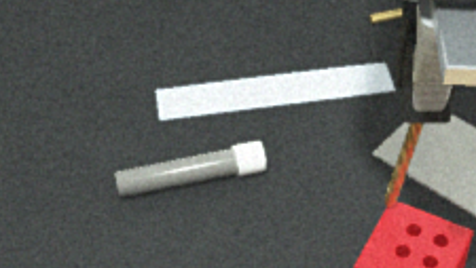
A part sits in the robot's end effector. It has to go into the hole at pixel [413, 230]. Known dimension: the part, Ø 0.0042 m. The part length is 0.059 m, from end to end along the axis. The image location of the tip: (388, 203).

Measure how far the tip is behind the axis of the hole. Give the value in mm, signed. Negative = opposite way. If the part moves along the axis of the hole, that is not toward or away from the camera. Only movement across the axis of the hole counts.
6.6
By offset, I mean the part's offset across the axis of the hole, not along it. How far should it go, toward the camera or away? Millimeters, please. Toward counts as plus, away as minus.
+6.6 mm
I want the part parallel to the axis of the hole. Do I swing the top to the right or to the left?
Left
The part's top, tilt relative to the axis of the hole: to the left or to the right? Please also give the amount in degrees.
Right, 8°
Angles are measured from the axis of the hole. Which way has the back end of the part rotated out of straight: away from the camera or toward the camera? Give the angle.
Away from the camera, 4°
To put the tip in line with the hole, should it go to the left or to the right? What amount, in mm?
Right, 9.6 mm
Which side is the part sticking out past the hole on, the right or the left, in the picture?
left
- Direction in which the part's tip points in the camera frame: [-0.13, 0.66, 0.74]
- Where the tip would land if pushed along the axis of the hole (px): (387, 210)
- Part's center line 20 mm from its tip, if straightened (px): (394, 164)
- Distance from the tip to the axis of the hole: 11.7 mm
